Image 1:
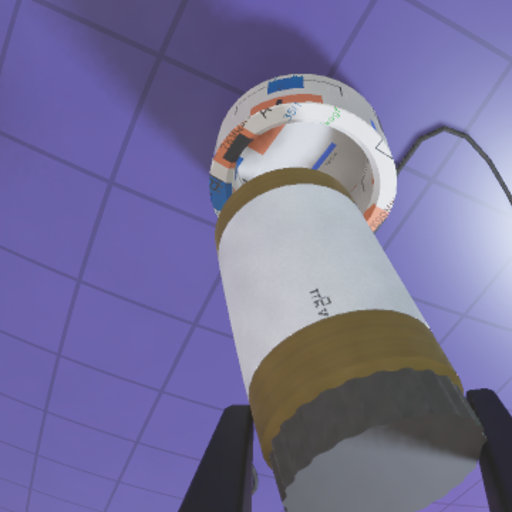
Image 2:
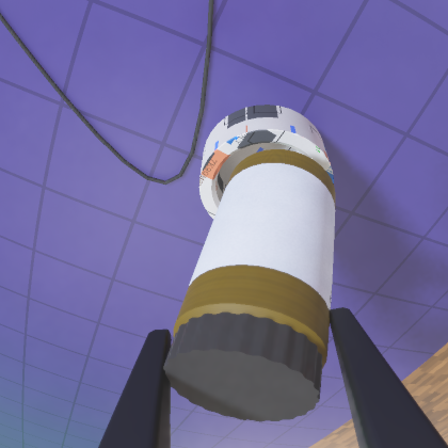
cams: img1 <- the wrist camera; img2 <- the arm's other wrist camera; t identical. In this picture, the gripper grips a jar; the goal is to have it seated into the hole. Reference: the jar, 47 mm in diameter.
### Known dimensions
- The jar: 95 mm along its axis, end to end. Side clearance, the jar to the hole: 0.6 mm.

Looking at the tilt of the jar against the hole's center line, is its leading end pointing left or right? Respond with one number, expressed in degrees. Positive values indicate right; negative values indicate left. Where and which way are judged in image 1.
-12

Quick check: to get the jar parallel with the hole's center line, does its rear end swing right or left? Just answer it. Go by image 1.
left

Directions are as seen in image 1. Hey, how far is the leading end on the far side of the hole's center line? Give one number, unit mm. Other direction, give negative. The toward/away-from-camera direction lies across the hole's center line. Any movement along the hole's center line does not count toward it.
7

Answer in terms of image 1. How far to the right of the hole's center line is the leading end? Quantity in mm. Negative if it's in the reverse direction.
-6

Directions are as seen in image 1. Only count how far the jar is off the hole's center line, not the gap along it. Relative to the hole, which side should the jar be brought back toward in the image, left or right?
Right
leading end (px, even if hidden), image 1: (286, 228)
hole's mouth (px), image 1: (303, 190)
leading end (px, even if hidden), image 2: (281, 192)
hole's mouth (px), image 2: (267, 189)
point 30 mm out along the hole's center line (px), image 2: (270, 232)
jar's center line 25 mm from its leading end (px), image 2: (274, 230)
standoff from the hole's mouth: 12 mm
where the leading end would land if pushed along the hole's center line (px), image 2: (279, 176)
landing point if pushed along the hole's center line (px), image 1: (286, 207)
